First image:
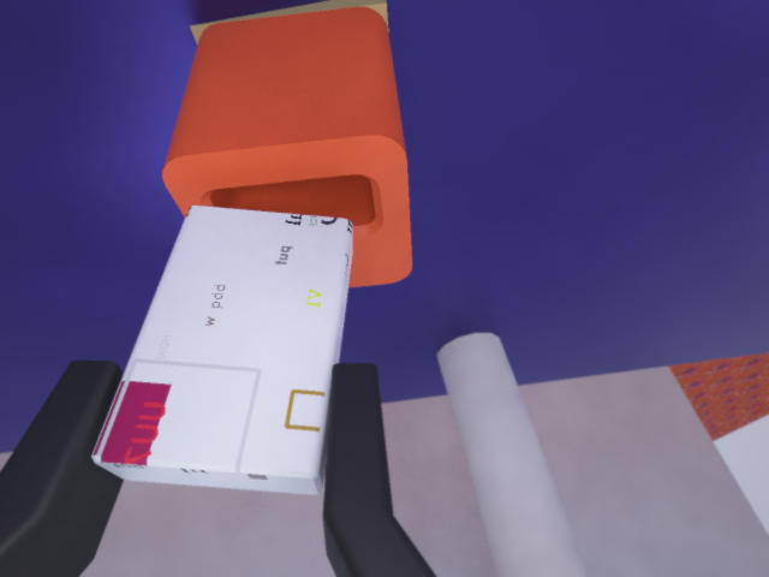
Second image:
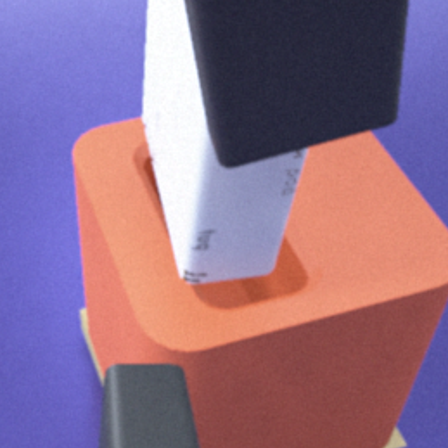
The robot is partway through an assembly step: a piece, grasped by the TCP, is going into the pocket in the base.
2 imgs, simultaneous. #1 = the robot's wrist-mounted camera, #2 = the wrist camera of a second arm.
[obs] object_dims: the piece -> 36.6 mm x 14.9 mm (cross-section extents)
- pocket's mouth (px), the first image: (295, 214)
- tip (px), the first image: (274, 231)
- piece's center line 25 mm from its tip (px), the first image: (251, 324)
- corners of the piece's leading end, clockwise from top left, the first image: (192, 205), (349, 218), (349, 255), (206, 242)
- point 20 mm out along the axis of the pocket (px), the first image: (292, 278)
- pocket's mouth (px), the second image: (221, 209)
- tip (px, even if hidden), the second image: (203, 189)
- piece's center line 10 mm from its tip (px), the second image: (209, 150)
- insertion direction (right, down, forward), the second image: [0.04, 0.68, 0.73]
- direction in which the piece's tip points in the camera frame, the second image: [0.00, 0.58, 0.81]
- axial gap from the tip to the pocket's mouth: 9.6 mm
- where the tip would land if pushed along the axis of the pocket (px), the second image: (201, 229)
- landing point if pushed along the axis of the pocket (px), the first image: (277, 201)

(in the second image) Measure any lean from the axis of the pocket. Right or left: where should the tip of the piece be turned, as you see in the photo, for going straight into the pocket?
right

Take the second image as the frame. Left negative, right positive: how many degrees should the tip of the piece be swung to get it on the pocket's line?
3°

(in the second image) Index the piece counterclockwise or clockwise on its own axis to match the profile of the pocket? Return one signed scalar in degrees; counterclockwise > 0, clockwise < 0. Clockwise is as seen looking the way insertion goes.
+8

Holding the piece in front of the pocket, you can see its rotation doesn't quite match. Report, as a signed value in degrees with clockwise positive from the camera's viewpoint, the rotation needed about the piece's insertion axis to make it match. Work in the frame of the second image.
-8 degrees

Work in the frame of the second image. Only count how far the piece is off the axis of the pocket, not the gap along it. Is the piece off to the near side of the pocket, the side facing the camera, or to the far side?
near

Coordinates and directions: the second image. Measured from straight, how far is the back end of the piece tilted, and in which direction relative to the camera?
7°, toward the camera

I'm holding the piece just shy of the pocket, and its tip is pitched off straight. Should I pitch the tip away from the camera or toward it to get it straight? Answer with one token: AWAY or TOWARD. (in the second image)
TOWARD

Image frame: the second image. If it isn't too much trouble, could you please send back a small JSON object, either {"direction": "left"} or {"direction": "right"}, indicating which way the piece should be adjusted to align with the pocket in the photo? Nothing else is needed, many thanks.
{"direction": "right"}

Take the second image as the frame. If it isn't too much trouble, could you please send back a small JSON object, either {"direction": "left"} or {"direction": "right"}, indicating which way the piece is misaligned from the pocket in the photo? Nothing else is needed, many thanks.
{"direction": "left"}

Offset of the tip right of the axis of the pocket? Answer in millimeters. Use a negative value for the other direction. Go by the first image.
-4.7

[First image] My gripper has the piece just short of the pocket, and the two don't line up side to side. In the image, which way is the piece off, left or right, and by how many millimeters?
Left, 4.7 mm
